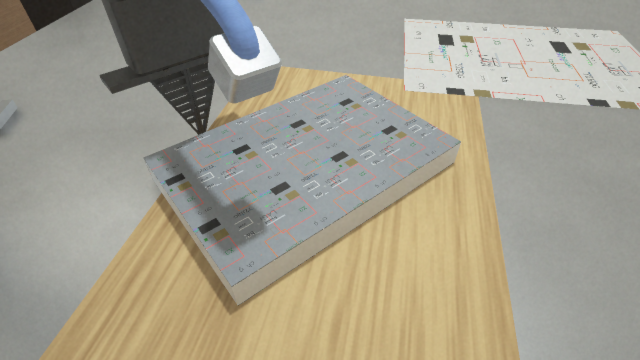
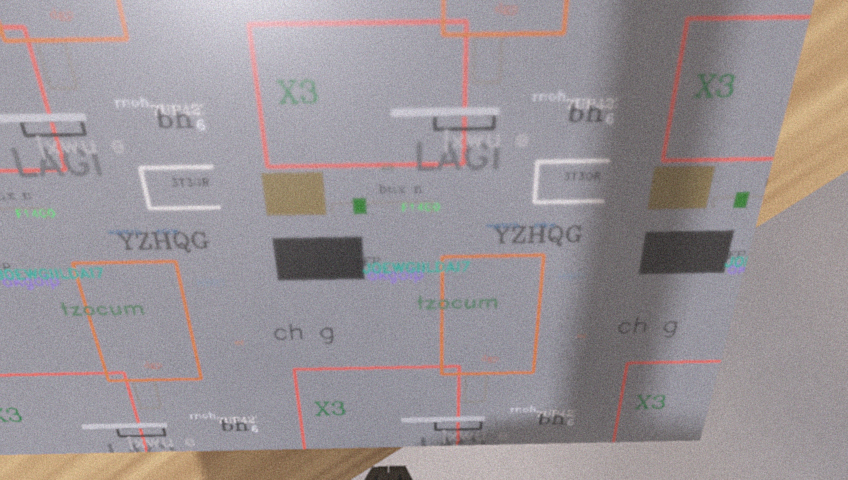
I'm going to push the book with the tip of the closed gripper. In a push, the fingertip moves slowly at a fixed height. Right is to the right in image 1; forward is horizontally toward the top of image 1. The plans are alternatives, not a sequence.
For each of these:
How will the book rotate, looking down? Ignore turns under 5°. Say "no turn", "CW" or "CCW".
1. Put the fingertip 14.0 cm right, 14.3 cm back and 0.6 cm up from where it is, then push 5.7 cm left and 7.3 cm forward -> CW
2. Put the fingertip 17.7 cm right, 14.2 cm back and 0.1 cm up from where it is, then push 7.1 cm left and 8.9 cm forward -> no turn
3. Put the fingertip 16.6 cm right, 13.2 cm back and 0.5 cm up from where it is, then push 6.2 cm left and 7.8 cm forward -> no turn
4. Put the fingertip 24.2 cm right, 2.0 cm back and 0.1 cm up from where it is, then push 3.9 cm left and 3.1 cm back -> CW
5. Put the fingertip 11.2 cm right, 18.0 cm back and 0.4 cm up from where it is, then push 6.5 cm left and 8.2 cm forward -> CW
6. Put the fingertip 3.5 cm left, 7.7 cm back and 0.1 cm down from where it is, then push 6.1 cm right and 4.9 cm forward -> CW
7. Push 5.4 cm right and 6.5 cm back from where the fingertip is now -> CCW
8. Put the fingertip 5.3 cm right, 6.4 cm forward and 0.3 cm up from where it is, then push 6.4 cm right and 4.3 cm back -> CW
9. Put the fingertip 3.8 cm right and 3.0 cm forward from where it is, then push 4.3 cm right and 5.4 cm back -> no turn
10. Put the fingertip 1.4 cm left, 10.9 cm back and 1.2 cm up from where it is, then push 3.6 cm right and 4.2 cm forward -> CW
